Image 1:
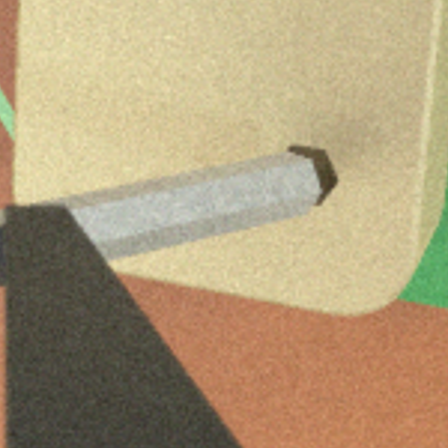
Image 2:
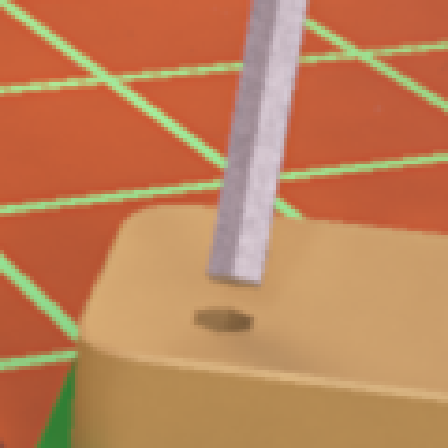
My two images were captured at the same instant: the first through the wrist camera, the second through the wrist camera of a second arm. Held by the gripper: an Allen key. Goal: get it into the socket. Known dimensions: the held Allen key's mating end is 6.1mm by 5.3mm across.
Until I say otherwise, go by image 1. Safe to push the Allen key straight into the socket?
No. Tilt the Allen key's rear end 30° right and 3° down in the image, pivoting on its tip. Shift the Allen key 0.8 mm down in the image. Then guide it straight in.
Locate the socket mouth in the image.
(305, 175)
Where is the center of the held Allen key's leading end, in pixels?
(299, 182)
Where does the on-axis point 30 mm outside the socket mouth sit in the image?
(216, 290)
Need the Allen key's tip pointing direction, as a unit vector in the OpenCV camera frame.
[0.80, -0.11, 0.59]
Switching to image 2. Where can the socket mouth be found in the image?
(223, 320)
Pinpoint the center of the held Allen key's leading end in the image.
(233, 283)
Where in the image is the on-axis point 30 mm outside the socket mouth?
(245, 35)
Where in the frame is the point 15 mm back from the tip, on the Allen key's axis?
(258, 136)
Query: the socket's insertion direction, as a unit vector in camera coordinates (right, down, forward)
[-0.04, 0.95, 0.31]
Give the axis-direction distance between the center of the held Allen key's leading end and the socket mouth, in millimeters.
4.3
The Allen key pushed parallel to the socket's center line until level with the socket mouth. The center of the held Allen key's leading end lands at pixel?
(230, 322)
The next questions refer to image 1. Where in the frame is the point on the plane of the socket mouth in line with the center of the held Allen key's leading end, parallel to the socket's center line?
(310, 168)
